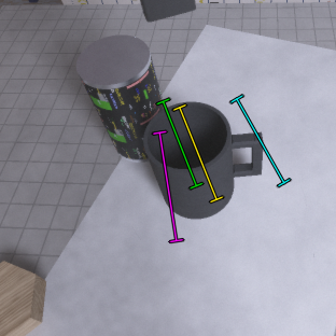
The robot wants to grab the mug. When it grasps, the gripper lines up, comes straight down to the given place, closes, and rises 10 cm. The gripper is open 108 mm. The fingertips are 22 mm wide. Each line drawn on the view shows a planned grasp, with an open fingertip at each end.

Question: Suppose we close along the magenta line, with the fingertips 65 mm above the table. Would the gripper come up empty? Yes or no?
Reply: Yes
